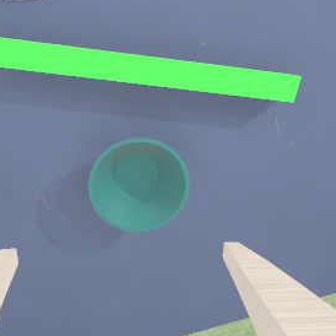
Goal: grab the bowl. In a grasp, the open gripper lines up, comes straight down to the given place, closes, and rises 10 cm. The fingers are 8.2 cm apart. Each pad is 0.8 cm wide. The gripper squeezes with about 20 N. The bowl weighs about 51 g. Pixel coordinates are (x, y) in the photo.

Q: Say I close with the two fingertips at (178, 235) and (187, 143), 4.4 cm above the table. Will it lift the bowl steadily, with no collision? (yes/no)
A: no
